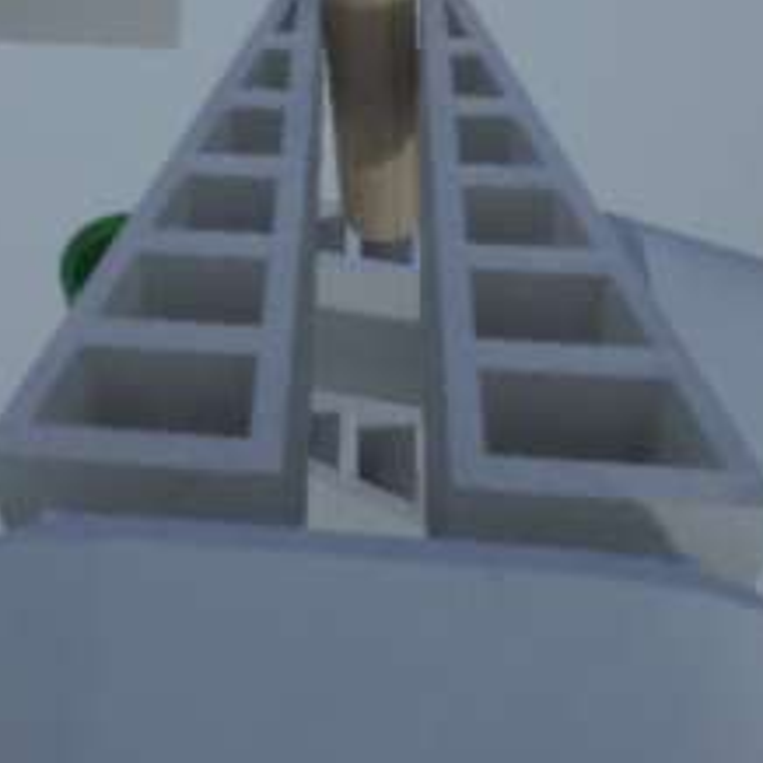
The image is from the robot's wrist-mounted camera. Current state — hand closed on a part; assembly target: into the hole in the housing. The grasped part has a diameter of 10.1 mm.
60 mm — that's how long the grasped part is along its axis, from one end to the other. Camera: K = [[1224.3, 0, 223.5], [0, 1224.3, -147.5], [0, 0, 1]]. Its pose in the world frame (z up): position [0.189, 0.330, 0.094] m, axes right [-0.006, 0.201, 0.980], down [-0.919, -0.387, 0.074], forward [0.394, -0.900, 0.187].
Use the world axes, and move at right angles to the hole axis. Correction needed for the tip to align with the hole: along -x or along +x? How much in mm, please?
3.7 mm -x
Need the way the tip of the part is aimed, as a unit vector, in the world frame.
[-0.49, -0.83, 0.29]
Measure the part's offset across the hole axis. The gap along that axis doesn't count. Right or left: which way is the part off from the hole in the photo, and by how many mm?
Right, 33.3 mm
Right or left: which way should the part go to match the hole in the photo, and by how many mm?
Left, 33.3 mm
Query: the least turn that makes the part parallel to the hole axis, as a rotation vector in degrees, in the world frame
[3, -1, 0]
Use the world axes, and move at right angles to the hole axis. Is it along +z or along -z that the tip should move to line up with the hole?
-z
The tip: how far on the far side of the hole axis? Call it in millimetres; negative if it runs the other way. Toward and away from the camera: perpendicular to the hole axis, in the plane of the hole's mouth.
1.3
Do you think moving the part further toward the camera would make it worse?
No
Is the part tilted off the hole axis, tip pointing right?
yes
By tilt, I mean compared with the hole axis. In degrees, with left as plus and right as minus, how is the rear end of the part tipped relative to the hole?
+3°
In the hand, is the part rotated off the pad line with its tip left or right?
right
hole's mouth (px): x=117, y=261
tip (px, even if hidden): x=381, y=213
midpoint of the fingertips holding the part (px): x=370, y=29
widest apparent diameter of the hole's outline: 93 px
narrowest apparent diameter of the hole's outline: 78 px
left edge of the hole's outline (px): x=71, y=265
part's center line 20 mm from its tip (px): x=374, y=106
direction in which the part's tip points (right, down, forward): [0.12, 0.79, 0.61]
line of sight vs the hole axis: 35 degrees
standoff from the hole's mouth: 3.1 mm
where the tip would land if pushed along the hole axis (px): x=381, y=228
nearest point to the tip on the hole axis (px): x=114, y=246
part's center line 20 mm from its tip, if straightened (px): x=383, y=106
